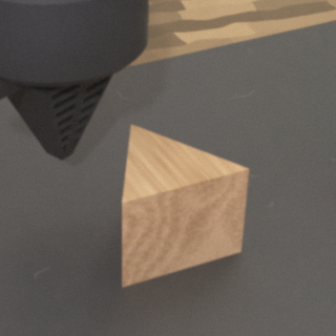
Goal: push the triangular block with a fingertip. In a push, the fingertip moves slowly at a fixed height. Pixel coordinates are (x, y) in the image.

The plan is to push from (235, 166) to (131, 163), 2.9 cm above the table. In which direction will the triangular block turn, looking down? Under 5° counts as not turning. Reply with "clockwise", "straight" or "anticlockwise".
anticlockwise
